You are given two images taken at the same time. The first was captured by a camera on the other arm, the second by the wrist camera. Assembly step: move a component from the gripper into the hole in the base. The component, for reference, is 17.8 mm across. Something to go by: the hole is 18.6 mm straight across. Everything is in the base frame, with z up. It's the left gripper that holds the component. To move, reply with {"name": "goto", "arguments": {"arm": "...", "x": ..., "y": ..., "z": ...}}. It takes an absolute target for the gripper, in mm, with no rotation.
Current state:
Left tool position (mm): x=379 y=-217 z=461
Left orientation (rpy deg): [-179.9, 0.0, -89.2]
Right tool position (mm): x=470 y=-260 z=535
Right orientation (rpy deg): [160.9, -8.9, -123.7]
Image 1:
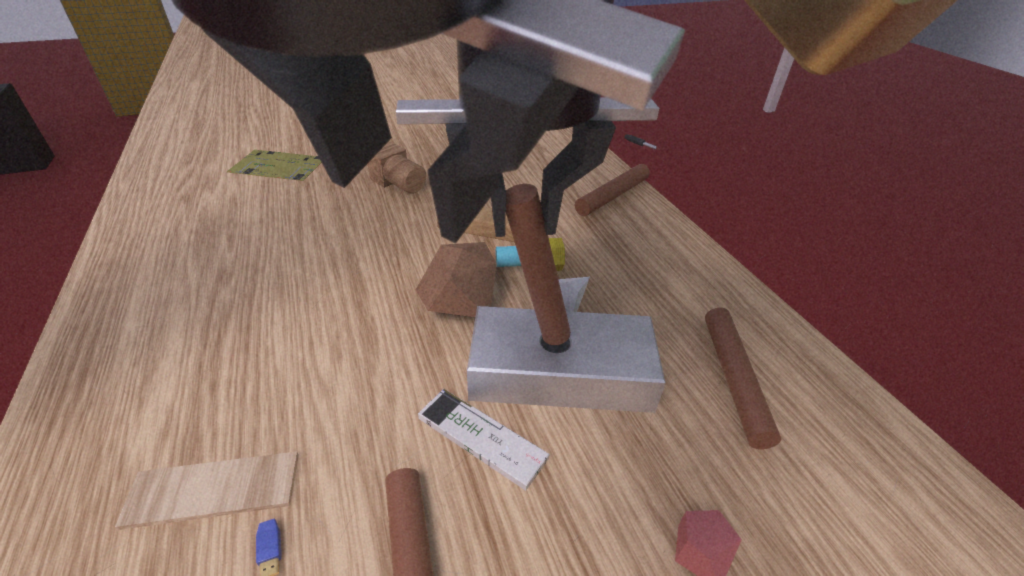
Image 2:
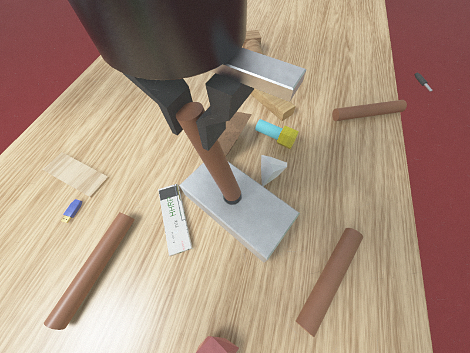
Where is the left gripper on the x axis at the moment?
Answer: 379 mm
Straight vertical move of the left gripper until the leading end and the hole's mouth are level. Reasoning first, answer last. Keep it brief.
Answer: Now at x=379 y=-217 z=461
Move by x=0 y=0 z=-6
x: 379 + 0 = 379
y: -217 + 0 = -217
z: 461 - 6 = 455
Final answer: {"name": "goto", "arguments": {"arm": "left", "x": 379, "y": -217, "z": 455}}
